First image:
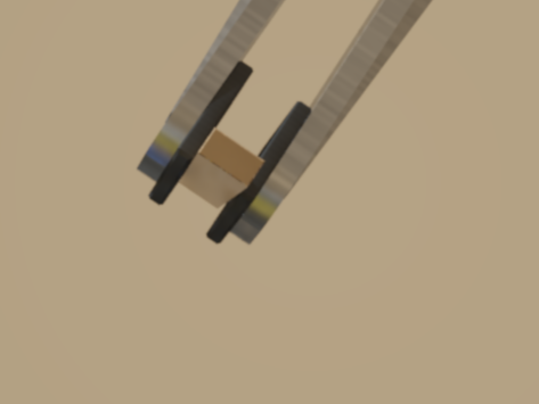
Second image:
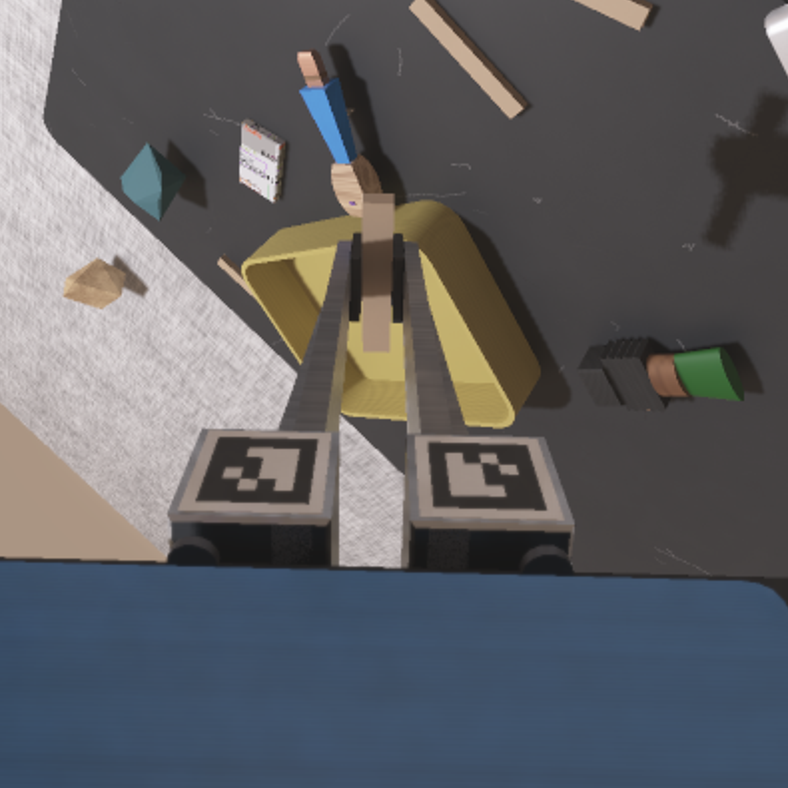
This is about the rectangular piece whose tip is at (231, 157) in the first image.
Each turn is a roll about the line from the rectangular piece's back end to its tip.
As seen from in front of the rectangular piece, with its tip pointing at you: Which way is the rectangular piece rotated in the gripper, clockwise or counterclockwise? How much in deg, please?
0 degrees
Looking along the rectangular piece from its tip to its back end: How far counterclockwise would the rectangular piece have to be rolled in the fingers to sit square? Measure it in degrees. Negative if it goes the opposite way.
0
